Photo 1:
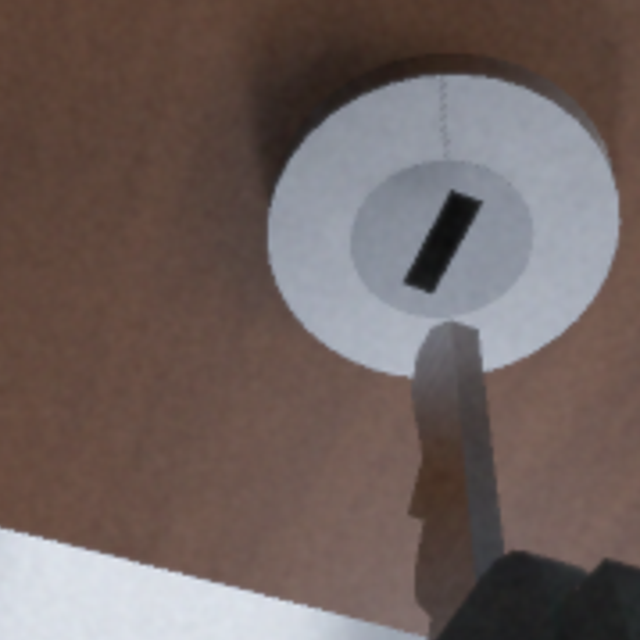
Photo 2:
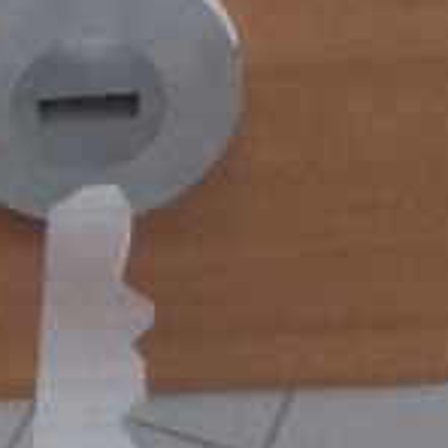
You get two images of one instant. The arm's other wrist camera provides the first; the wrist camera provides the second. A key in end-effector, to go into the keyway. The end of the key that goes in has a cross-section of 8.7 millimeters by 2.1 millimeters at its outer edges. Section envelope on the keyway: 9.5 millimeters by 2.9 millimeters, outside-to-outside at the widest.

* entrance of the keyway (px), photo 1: [441, 243]
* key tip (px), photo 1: [436, 345]
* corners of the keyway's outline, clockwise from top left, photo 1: [450, 189], [484, 201], [433, 294], [401, 283]
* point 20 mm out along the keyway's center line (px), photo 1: [451, 412]
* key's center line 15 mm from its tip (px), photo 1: [447, 484]
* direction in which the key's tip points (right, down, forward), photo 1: [0.01, -0.76, 0.65]
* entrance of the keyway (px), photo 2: [88, 108]
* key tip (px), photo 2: [101, 195]
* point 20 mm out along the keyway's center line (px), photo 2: [92, 256]
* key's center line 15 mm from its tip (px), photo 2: [98, 321]
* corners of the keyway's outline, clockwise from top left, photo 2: [36, 99], [139, 91], [139, 118], [38, 125]
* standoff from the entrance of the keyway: 11.9 mm
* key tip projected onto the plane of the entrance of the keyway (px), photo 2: [97, 112]
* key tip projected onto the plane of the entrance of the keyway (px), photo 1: [432, 250]
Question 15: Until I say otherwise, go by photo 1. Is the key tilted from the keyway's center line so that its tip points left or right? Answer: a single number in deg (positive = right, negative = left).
-1
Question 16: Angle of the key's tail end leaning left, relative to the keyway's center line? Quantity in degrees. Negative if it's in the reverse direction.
-1
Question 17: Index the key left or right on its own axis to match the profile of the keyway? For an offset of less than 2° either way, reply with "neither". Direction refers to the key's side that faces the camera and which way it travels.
neither
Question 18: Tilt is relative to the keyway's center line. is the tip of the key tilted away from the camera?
yes
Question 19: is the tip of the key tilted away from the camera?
yes
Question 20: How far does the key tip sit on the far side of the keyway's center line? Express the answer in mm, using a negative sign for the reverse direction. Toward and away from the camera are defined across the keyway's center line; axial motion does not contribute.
0.6
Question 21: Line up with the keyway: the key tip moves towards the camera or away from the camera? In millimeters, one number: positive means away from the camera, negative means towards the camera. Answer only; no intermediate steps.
-0.6
